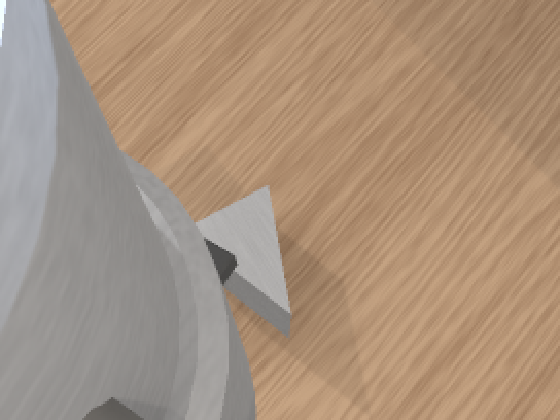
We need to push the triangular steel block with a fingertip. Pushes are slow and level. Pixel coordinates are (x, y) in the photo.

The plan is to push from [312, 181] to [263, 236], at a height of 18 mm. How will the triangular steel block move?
It slides, and turns counterclockwise by about 25° (seen from above).
